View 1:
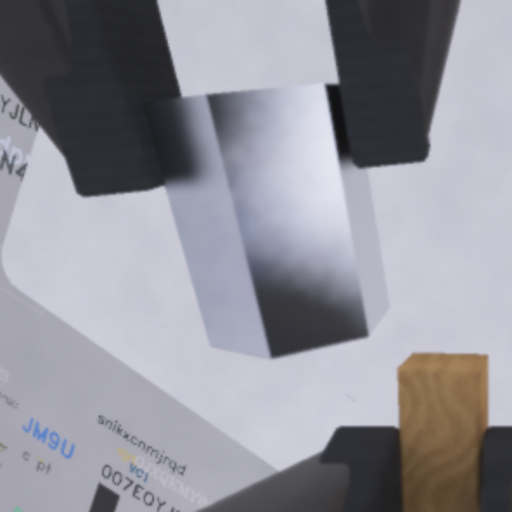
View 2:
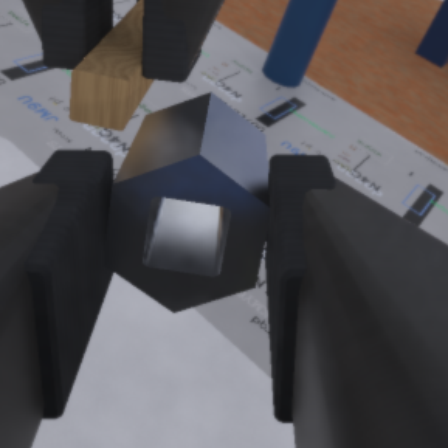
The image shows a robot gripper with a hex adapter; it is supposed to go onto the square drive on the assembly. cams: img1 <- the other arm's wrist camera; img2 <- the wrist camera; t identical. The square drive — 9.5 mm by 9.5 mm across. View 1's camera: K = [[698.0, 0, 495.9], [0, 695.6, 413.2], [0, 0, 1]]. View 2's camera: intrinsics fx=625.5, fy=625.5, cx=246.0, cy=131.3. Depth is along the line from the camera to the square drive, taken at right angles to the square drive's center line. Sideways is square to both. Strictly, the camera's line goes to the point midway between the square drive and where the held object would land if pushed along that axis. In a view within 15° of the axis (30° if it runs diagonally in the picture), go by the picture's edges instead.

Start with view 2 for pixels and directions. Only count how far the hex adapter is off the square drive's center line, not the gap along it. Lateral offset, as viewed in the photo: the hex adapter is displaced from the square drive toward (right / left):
Right
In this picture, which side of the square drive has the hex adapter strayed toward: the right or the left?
It has strayed toward the right.
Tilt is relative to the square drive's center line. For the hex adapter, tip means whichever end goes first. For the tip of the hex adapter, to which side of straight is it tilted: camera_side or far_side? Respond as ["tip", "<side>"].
["tip", "far_side"]
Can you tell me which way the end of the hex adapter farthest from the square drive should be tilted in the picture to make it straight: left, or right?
Left
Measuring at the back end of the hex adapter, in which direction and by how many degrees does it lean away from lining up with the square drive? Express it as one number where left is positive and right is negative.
-2°
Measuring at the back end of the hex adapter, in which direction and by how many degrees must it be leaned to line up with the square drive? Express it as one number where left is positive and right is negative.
+2°
